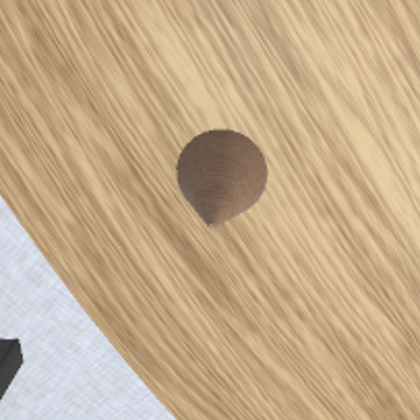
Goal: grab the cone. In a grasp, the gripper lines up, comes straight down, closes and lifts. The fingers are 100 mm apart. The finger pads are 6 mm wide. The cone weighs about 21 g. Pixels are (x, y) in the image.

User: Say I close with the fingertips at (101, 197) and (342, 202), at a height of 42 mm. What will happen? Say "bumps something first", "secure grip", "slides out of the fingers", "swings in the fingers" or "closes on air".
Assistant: secure grip
